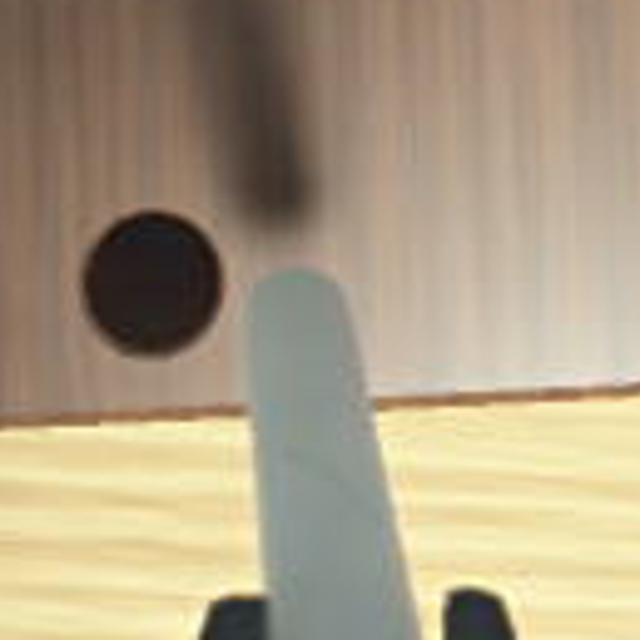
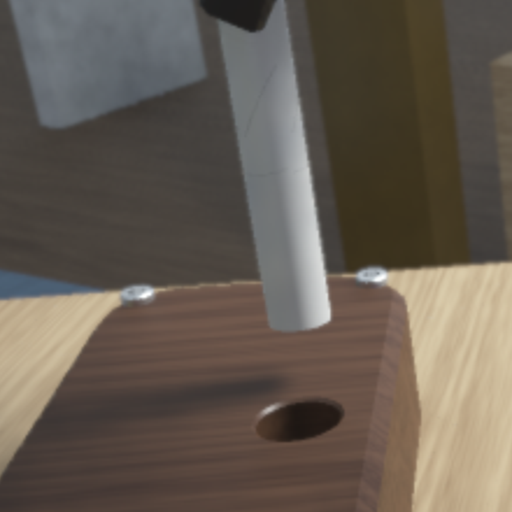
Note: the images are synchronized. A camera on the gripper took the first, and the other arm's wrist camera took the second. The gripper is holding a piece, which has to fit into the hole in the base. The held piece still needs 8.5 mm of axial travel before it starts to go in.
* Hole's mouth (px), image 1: (151, 283)
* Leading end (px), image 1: (296, 323)
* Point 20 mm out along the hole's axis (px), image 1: (117, 406)
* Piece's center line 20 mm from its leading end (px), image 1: (316, 458)
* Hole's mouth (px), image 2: (298, 418)
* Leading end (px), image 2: (300, 320)
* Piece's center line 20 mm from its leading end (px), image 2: (276, 173)
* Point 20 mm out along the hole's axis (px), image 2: (272, 275)
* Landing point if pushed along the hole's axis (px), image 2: (309, 377)
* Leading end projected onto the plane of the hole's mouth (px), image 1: (299, 276)
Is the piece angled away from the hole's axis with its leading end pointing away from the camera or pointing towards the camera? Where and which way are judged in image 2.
Towards
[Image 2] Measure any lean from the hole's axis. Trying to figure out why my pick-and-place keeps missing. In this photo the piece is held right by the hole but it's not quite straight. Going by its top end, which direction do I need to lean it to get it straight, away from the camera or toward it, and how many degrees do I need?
Toward the camera, 5°
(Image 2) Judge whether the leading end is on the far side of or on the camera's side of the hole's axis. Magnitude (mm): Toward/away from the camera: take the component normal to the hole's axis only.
11 mm to the far side
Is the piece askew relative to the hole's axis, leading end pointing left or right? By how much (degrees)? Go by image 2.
1° left
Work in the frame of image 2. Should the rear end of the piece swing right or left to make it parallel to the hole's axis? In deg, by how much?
1° left
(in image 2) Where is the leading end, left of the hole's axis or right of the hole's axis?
Right
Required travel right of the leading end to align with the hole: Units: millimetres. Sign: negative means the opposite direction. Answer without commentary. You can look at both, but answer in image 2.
-2
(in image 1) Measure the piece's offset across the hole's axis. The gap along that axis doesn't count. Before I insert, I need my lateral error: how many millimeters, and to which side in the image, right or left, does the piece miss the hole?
11 mm, right
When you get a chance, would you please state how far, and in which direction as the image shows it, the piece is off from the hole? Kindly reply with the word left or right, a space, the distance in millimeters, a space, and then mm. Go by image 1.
right 11 mm
